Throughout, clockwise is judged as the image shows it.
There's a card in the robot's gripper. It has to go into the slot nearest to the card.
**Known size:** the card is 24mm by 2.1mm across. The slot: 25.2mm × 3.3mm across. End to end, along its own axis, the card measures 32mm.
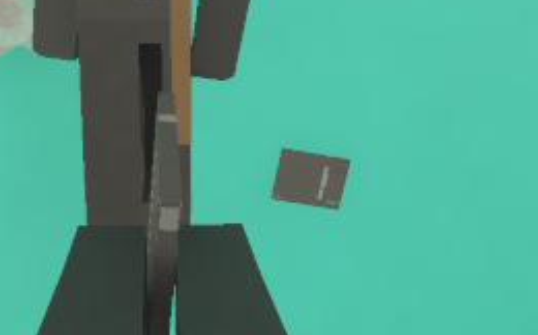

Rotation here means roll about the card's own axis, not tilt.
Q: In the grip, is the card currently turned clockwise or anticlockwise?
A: clockwise
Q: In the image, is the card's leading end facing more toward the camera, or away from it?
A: away
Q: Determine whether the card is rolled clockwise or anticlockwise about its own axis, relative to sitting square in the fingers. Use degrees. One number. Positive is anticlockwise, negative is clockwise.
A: -5
